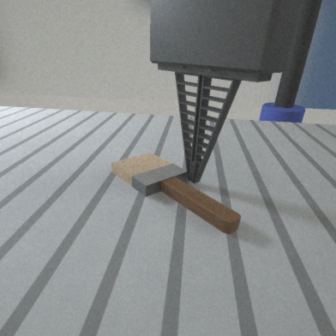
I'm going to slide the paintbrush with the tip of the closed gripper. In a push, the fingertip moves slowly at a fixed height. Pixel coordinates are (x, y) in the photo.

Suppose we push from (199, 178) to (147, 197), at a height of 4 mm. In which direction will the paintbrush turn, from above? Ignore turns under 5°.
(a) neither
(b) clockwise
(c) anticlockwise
b
